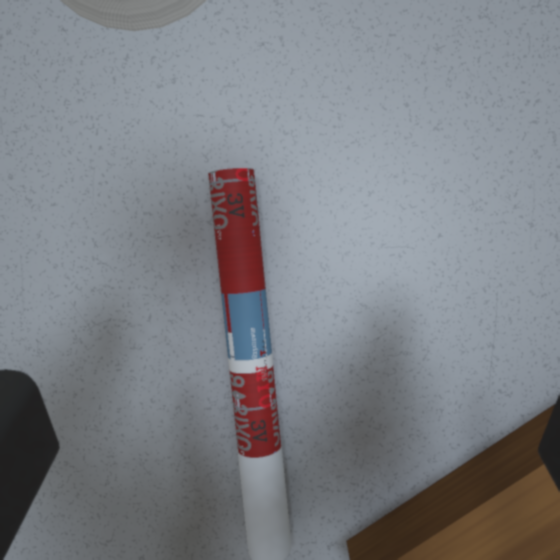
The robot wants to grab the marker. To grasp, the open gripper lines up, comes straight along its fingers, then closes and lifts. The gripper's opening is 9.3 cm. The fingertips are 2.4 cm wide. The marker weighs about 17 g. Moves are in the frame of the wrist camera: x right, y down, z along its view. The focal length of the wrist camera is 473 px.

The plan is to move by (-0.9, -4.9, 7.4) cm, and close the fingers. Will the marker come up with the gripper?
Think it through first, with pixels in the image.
Open fingertips: (129, 211) and (398, 210)
Their height above the table: 1.0 cm
Way in: clear.
The fingers overlap it by 1.3 cm from their tips.
Width at the pads: 1.5 cm
Once gripped, the pads press on it head-on.
Weight: about 17 g
Center of mass: (251, 369)
The pads can hold that.
Answer: Yes

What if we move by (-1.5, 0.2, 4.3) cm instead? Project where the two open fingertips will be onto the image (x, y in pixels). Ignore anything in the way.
(73, 376) and (404, 377)

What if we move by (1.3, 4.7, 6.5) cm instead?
(186, 499) and (471, 502)

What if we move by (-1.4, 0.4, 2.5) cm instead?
(44, 400) and (427, 401)
